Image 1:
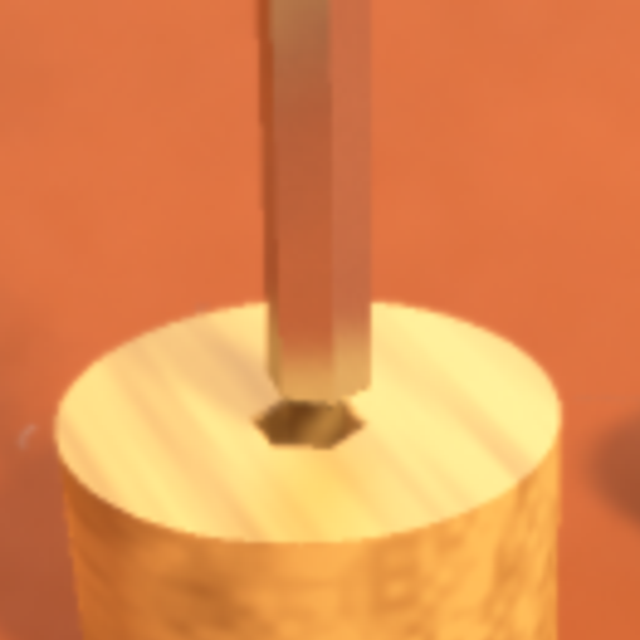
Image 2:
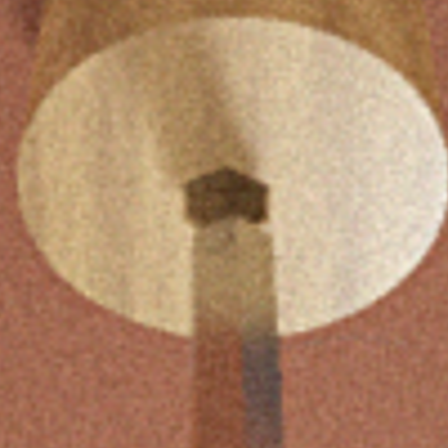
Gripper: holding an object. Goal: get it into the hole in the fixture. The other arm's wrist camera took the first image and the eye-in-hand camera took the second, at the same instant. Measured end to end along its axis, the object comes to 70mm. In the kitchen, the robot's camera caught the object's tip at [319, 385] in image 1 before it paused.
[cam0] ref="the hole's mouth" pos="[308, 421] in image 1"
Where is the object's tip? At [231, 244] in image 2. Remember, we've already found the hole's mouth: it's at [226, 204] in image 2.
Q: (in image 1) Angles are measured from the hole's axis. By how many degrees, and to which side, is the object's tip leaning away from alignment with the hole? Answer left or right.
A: 2.2 degrees, left
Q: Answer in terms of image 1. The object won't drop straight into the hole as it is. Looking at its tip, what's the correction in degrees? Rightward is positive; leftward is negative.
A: +2.2°
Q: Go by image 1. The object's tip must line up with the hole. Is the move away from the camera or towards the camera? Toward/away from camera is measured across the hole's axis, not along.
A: away
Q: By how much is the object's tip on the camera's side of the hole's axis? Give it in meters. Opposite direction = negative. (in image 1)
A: 0.0014
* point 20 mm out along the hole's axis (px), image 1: [295, 204]
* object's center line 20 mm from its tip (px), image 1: [316, 163]
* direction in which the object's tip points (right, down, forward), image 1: [-0.05, 0.77, 0.63]
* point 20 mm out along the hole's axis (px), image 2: [224, 349]
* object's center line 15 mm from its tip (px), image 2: [234, 357]
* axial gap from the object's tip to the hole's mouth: 0.0042 m
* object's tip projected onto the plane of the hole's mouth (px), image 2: [231, 216]
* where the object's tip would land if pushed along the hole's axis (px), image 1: [321, 429]
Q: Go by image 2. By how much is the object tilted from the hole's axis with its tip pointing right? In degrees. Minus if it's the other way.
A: -1.7
